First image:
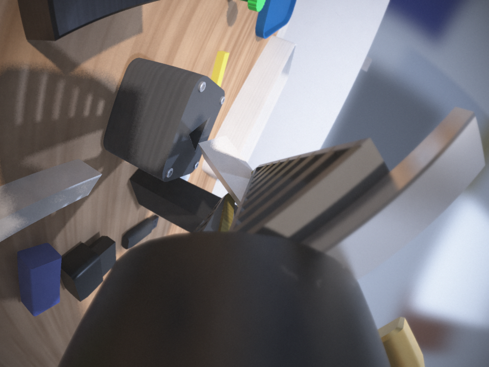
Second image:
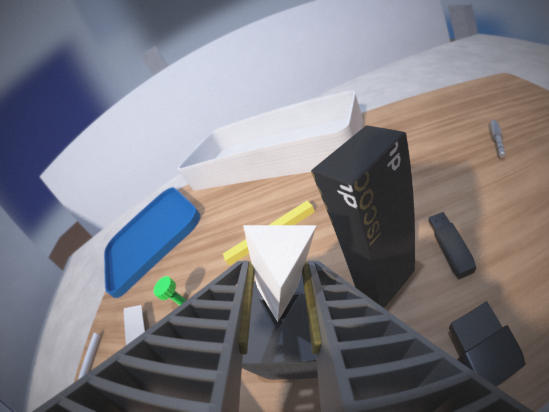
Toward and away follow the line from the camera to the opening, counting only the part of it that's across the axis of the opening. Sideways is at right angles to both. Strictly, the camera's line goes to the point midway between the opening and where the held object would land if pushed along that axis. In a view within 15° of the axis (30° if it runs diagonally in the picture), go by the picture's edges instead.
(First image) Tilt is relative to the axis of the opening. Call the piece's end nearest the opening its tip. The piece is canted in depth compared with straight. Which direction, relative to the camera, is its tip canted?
Away from the camera

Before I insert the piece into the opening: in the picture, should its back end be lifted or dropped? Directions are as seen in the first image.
Lifted

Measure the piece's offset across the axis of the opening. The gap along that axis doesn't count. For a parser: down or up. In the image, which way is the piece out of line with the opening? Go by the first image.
down

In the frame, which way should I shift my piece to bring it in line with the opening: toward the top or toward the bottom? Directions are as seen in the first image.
top

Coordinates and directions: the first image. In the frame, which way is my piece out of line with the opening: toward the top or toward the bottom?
bottom
